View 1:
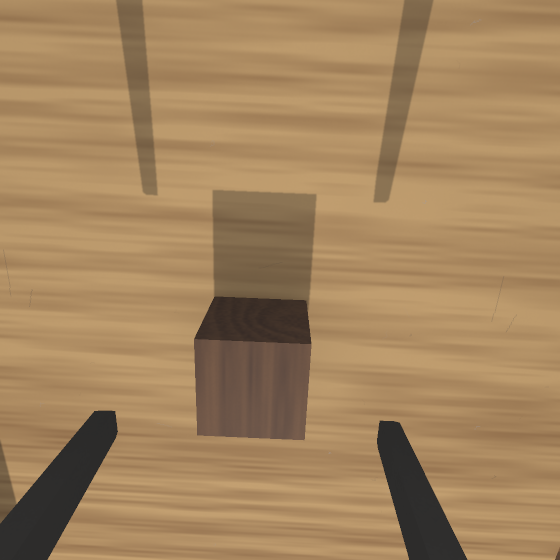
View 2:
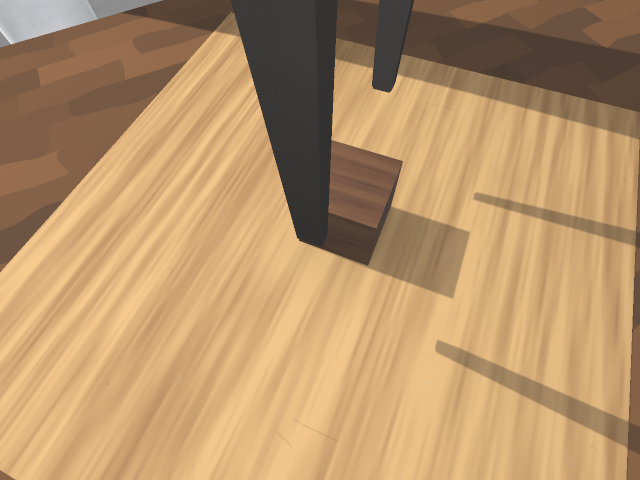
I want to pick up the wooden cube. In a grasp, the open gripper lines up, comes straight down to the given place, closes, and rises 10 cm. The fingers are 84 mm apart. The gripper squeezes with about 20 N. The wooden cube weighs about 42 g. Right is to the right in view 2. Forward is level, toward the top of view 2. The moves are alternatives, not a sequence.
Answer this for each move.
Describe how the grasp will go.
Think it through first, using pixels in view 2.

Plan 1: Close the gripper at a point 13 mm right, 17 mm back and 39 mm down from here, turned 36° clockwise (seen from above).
Open fingertips: [303, 273] and [438, 194]
Their height above the table: 21 mm
Way in: clear.
The fingers overlap it by 20 mm from their tips.
They meet a corner or a slope.
That's too steep for friction to hold.
Answer: It slips out as the fingers close.

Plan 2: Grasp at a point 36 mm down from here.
Open fingertips: [318, 269] and [373, 142]
Their height above the table: 24 mm
Way in: clear.
The fingers overlap it by 17 mm from their tips.
Width at the pads: 40 mm
Once gripped, the pads press on it head-on.
Weight: about 42 g
Center of mass: [347, 203], 1 mm horizontally from the middle of where it's gripped
The pads can hold that.
Answer: It's held firmly, and lifts cleanly.

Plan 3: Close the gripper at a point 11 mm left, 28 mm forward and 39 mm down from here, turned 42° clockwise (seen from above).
Open fingertips: [257, 189] and [389, 135]
Their height above the table: 21 mm
Way in: clear.
The fingers overlap it by 20 mm from their tips.
They meet a corner or a slope.
That's too steep for friction to hold.
Answer: It slips out as the fingers close.

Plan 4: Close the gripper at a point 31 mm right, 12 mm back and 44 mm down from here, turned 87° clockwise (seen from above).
Open fingertips: [330, 206] and [489, 248]
Their height above the table: 16 mm
Way in: a finger hits the wooden cube at [328, 184].
Answer: A finger hits the wooden cube on the way in.

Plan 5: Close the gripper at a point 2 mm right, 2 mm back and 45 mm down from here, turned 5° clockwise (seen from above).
Open fingertips: [314, 276] and [381, 157]
Their height above the table: 15 mm
Way in: clear.
The fingers overlap it by 26 mm from their tips.
Width at the pads: 41 mm
Once gripped, the pads press on it about 5° from head-on.
Weight: about 42 g
Center of mass: [347, 203], 3 mm horizontally from the middle of where it's gripped
The pads can hold that.
Answer: It's held firmly, and lifts cleanly.

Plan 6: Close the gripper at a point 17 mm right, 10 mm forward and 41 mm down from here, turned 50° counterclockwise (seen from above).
Open fingertips: [340, 138] and [424, 250]
Their height above the table: 19 mm
Way in: clear.
The fingers overlap it by 22 mm from their tips.
They meet a corner or a slope.
That's too steep for friction to hold.
Answer: It slips out as the fingers close.

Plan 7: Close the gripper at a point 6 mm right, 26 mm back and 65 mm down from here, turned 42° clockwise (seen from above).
Open fingertips: [290, 300] and [422, 237]
Their height above the table: -4 mm
Way in: a finger hits the table at [293, 304].
Answer: A finger hits the table on the way in.

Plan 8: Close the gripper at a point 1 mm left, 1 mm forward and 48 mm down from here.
Open fingertips: [317, 276] and [370, 155]
Their height above the table: 13 mm
Way in: clear.
The fingers overlap it by 29 mm from their tips.
Width at the pads: 40 mm
Once gripped, the pads press on it head-on.
Weight: about 42 g
Center of mass: [347, 203], 1 mm horizontally from the middle of where it's gripped
The pads can hold that.
Answer: It's held firmly, and lifts cleanly.
